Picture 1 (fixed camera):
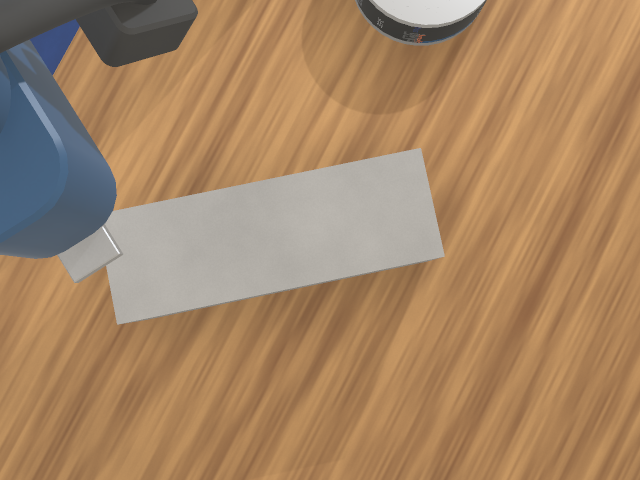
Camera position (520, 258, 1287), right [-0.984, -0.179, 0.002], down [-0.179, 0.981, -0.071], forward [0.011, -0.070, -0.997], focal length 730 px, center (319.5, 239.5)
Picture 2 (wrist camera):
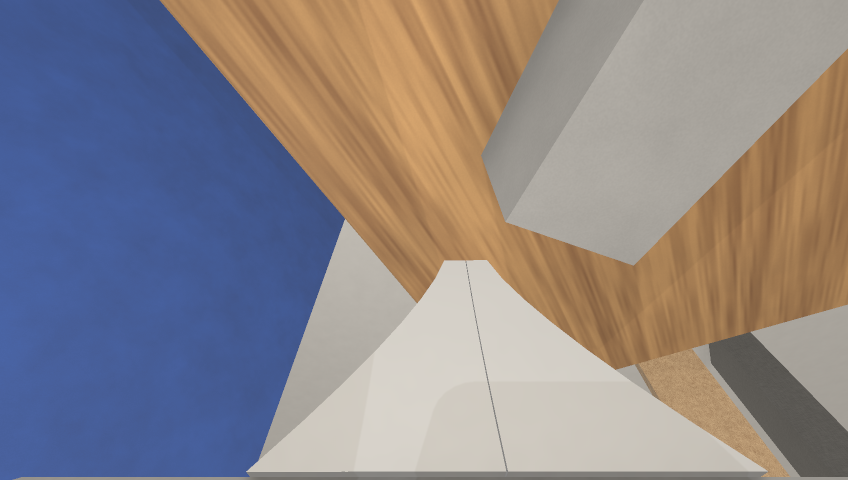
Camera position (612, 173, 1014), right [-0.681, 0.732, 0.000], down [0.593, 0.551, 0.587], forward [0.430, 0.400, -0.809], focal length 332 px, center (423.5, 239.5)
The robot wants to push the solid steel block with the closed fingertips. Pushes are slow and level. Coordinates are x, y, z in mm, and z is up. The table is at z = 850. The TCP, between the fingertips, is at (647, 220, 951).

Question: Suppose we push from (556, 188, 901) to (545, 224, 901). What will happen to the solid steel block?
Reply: It slides, and turns clockwise by about 10° (seen from above).

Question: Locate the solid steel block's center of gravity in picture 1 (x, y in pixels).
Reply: (274, 239)
